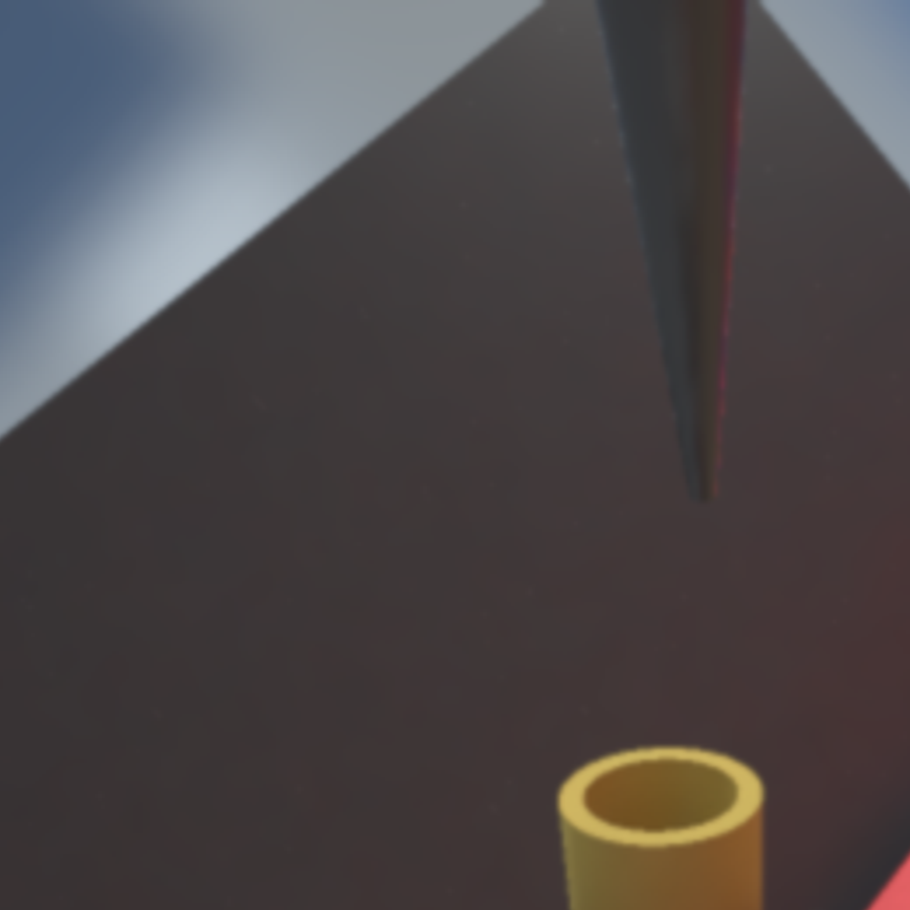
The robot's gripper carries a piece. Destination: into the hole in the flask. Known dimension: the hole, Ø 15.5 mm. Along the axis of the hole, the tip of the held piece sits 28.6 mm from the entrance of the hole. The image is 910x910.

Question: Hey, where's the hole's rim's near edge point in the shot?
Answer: (660, 832)
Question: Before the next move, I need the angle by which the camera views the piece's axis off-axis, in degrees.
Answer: 70
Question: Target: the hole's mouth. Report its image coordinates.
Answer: (661, 792)
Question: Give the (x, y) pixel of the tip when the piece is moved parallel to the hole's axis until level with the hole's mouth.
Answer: (710, 800)
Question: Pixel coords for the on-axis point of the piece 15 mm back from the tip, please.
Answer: (690, 294)
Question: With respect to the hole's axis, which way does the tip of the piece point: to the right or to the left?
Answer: Right
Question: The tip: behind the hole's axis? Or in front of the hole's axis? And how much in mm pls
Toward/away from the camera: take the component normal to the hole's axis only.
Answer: 1.9 mm in front
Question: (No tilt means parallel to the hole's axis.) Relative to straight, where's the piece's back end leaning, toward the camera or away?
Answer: It's leaning toward the camera.
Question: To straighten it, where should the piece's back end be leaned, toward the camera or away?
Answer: It should be leaned away from the camera.
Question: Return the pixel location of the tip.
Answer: (702, 497)
